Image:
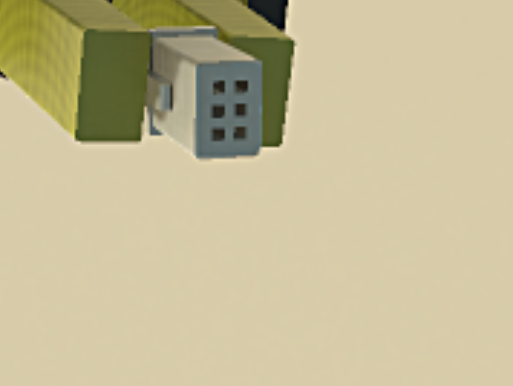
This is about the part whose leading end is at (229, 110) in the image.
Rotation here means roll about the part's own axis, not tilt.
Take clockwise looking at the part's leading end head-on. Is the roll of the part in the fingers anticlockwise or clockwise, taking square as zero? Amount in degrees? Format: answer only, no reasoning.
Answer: Anticlockwise, 4.7°
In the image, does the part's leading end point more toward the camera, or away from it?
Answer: Toward
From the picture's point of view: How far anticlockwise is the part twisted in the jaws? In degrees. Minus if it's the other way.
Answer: 4.7
